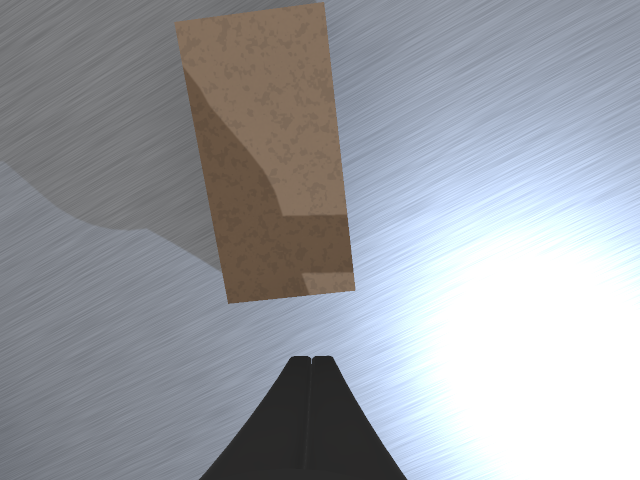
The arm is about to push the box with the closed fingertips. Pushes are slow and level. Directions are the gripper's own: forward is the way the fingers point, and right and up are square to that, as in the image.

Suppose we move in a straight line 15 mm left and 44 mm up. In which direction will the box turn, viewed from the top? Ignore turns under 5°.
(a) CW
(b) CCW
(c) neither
a

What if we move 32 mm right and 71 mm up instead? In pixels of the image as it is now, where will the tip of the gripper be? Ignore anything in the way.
(416, 144)

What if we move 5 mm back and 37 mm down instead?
(314, 466)
